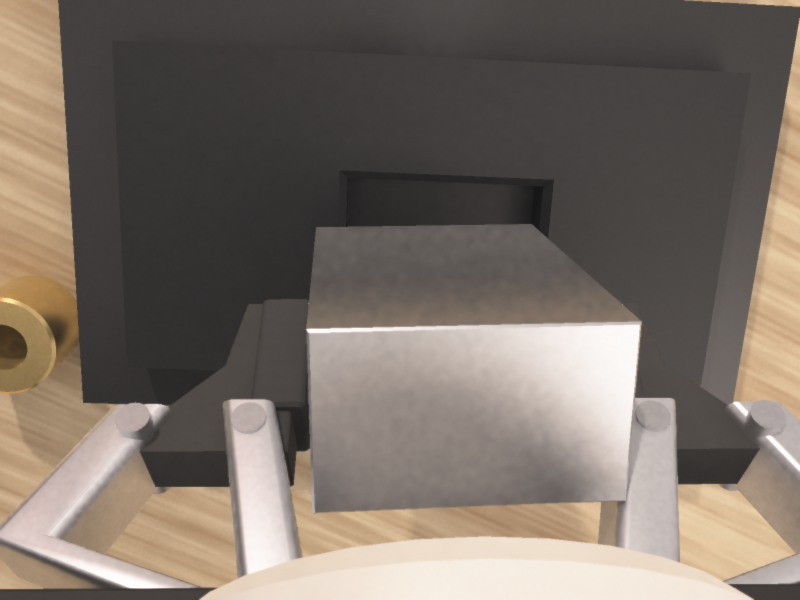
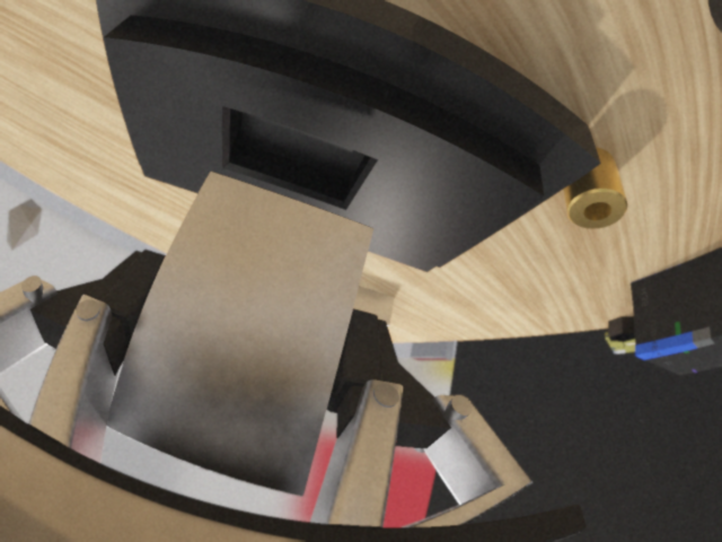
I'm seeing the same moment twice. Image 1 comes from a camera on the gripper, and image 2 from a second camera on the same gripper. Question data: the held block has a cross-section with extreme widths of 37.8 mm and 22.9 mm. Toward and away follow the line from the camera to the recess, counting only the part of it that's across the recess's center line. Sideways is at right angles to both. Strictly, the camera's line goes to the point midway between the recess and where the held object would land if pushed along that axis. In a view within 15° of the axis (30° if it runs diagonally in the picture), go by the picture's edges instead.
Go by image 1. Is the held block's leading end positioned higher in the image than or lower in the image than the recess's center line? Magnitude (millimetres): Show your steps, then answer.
Leading end at (424, 288), recess at (442, 243)
Gap along the axis ≈ 20.5 mm
Pushed straight in, it lands at (417, 261)
Its miss has a component of 17.2 px down in the image
Scale that way ≈ 4.83 px/mm
Offset = 17.2 / 4.83 = 3.6 mm
Final answer: lower, 3.6 mm
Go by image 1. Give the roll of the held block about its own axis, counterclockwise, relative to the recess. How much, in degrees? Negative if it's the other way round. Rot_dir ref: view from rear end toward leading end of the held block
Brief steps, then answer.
Across its leading end, its midline runs from (317, 290) to (528, 286)
Matched to the recess, that would run from (317, 285) to (527, 290)
So it's rolled about 3° counterclockwise
Final answer: 3
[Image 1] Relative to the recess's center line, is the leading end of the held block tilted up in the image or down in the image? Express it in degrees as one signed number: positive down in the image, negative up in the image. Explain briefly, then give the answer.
Leading end at (424, 288)
50 mm back along its center line: (466, 400)
If it were straight, that would be at (451, 398)
The difference has a component of 2.3 px down in the image
At about 7.62 px/mm, that's 2.3 / 7.62 = 0.3 mm
Its rear end leans asin(0.3 / 50) = 0° that way
Final answer: 0
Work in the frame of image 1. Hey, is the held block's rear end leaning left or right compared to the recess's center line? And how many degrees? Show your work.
Leading end at (424, 288)
50 mm back along its center line: (466, 400)
If it were straight, that would be at (451, 398)
The difference has a component of 15.4 px right
At about 8.2 px/mm, that's 15.4 / 8.2 = 1.9 mm
Its rear end leans asin(1.9 / 50) = 2° that way, so its leading end points left
Final answer: right, 2 deg
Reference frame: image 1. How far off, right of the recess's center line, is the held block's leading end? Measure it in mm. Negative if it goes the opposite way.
-5.1
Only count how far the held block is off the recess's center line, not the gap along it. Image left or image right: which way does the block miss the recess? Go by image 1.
Image left
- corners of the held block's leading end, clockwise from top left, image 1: (316, 226), (531, 223), (525, 345), (319, 351)
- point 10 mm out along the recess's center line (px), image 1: (447, 255)
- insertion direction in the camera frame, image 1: [-0.04, -0.28, 0.96]
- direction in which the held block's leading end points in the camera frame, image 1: [-0.08, -0.29, 0.95]
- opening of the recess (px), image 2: (290, 162)
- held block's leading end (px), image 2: (286, 222)
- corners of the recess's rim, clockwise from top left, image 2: (227, 112), (370, 161), (342, 206), (227, 166)
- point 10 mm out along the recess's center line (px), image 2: (278, 190)
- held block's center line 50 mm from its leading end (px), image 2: (215, 431)
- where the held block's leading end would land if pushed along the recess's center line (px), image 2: (309, 160)
